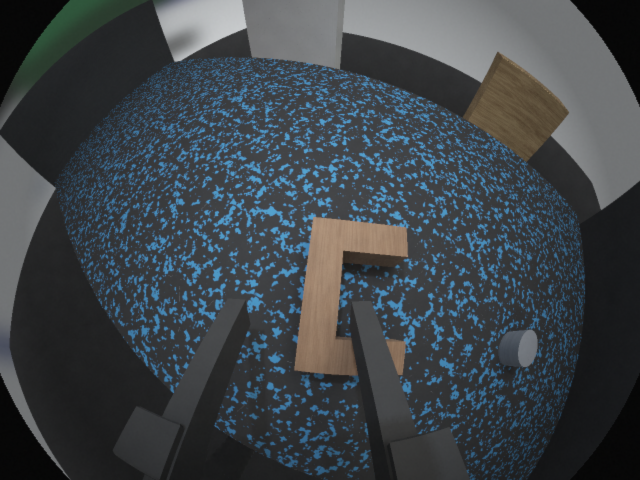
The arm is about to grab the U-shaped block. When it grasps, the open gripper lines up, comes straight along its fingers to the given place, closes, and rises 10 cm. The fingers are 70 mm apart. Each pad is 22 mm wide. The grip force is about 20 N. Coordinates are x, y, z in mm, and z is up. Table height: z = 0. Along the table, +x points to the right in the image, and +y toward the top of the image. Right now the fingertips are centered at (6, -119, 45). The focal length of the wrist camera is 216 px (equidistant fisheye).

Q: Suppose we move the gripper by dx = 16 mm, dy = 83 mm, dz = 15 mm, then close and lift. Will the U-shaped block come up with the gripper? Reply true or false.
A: false

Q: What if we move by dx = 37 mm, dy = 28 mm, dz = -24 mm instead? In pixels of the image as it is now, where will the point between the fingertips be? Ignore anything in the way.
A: (347, 280)

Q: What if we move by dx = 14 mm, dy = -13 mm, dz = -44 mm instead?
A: (318, 331)

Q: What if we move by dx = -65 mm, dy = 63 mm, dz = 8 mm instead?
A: (217, 224)

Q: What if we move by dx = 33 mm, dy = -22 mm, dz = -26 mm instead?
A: (342, 342)
